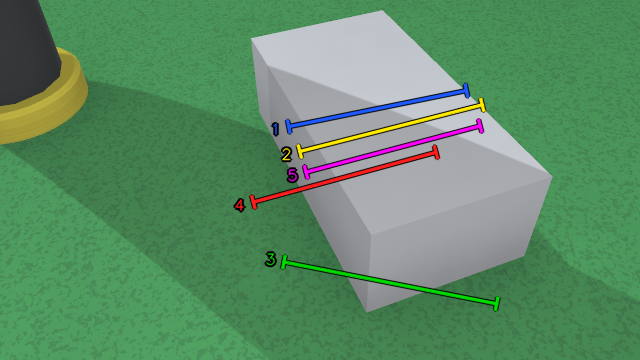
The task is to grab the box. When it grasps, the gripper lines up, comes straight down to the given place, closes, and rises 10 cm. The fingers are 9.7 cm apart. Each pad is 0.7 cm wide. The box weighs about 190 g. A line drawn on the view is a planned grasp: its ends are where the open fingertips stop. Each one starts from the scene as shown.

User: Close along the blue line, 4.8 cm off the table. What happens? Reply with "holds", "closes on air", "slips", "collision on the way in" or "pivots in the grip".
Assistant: holds

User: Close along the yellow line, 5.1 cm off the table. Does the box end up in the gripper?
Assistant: Yes

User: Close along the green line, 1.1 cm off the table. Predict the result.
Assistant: It slips out as the fingers close.

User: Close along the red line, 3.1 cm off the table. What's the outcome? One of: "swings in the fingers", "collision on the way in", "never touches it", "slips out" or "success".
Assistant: collision on the way in
